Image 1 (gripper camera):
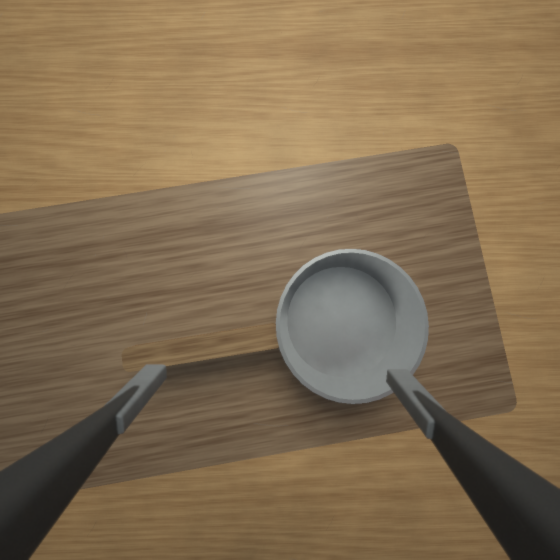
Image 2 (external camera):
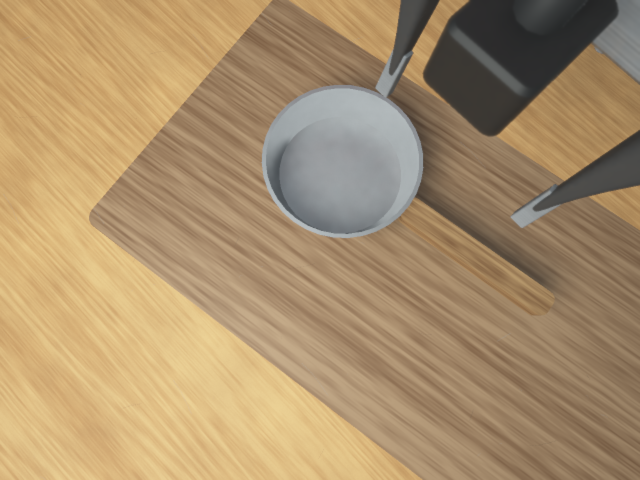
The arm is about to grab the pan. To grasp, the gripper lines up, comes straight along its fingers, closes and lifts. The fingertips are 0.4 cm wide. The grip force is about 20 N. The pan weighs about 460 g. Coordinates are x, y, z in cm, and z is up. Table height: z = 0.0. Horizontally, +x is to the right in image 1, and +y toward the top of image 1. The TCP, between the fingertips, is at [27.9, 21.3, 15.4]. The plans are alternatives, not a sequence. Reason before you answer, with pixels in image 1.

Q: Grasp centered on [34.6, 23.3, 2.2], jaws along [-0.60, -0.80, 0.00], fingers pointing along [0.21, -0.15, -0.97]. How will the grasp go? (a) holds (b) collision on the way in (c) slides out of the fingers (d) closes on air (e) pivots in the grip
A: Open fingertips: [315, 355] and [374, 273]
Their height above the table: 2.2 cm
Way in: a finger hits the pan at [379, 259].
Answer: b

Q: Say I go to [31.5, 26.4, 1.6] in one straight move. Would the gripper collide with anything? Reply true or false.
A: Path of the gripper's tip: [276, 373] to [312, 282]
Height above the table: 15.4 cm to 1.6 cm
Nothing is in the way.
Answer: false
